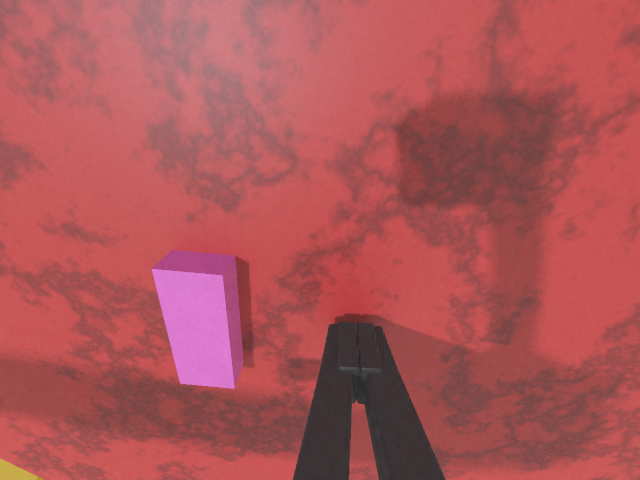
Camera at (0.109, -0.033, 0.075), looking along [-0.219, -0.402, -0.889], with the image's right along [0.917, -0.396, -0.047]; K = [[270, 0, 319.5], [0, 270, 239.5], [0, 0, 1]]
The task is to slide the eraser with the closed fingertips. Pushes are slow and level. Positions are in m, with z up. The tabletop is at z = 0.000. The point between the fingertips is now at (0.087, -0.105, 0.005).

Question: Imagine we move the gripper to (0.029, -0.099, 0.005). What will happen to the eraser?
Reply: It slides, and turns clockwise by about 35° (seen from above).

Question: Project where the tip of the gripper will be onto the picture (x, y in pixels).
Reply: (208, 366)

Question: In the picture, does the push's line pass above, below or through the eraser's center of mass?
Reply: Below it

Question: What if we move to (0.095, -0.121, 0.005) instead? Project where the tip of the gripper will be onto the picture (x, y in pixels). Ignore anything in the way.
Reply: (389, 362)
